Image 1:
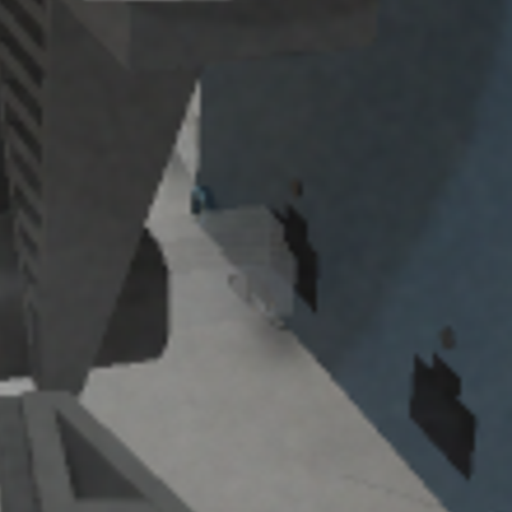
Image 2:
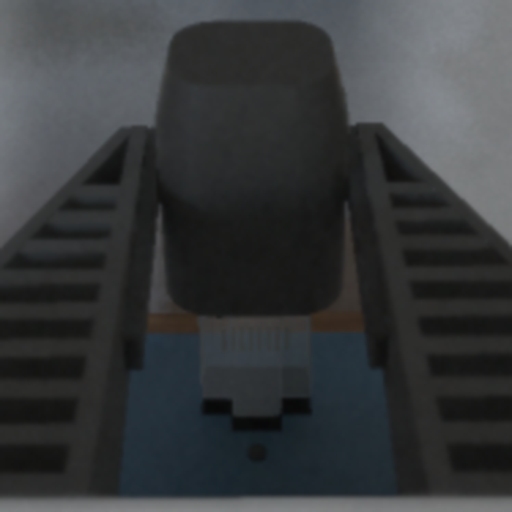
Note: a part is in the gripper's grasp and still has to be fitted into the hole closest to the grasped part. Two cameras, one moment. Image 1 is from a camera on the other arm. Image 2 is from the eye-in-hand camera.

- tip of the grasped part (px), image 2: (255, 376)
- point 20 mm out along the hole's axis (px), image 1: (116, 281)
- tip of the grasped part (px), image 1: (273, 260)
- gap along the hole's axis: 2 mm
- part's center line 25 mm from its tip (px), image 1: (50, 289)
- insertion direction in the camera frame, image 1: [0.98, -0.11, 0.16]
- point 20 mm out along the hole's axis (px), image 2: (254, 251)
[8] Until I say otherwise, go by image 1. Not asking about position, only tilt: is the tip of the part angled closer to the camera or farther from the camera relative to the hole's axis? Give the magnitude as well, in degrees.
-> 0°
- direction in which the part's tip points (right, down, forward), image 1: [0.98, -0.11, 0.16]
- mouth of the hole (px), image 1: (293, 258)
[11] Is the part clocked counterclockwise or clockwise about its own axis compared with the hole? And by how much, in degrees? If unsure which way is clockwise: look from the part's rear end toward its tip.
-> 0°
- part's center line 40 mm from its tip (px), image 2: (250, 70)
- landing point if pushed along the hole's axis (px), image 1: (293, 258)
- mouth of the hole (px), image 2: (256, 390)
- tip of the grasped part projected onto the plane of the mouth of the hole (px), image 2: (256, 391)
